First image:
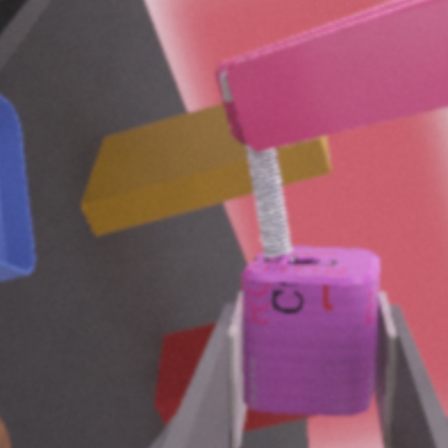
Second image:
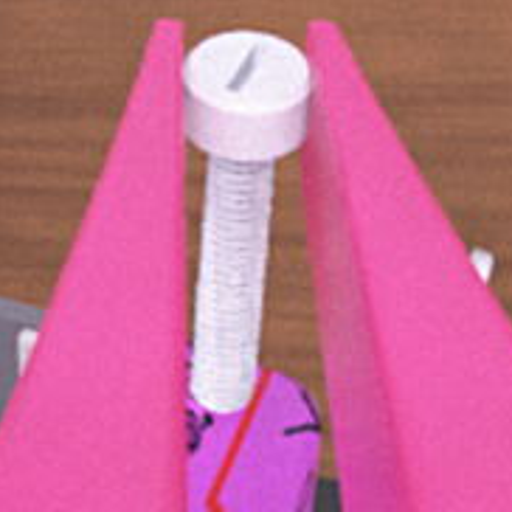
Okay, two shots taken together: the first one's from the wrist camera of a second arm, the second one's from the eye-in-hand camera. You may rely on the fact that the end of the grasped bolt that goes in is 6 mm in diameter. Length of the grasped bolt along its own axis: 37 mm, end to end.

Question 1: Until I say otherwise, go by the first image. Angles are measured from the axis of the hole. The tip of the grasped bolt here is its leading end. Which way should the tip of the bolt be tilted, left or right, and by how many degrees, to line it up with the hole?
Left, 9 degrees

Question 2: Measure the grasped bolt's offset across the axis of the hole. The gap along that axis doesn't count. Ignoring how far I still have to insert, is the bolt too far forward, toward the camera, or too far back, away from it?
It's too far back.

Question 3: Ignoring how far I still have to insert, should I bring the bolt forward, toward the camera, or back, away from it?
I should bring it forward.

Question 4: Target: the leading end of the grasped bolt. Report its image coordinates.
[277, 253]

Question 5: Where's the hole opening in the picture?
[301, 260]

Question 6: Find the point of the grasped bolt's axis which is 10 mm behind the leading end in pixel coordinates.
[269, 204]

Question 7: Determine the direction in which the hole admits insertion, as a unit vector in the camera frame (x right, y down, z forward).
[0.00, 0.99, 0.12]

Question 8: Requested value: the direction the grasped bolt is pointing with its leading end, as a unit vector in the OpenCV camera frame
[0.15, 0.98, 0.13]

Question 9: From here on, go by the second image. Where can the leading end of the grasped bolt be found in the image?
[222, 389]

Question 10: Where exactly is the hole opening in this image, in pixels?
[169, 428]

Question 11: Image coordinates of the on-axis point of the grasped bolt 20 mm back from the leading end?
[236, 221]

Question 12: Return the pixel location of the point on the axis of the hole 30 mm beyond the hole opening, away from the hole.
[179, 205]

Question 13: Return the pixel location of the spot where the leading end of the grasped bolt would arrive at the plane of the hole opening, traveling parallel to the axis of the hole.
[222, 392]

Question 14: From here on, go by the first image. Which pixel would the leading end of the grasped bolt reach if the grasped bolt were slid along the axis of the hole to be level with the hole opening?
[277, 256]
